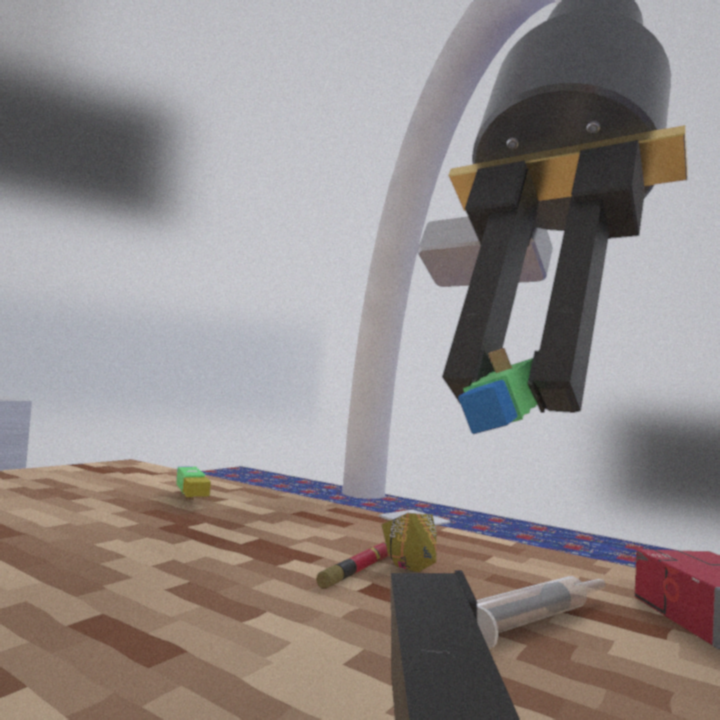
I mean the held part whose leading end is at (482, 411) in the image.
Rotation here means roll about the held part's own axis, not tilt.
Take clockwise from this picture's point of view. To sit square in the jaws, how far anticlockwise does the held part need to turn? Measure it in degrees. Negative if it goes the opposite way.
-19
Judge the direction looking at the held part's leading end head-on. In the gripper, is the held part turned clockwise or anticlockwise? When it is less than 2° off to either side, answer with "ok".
Anticlockwise
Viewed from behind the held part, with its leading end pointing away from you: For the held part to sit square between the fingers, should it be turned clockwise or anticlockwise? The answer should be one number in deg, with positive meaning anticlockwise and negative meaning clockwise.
19
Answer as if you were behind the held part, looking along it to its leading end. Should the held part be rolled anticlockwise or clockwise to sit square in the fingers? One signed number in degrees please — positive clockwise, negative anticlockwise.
-19
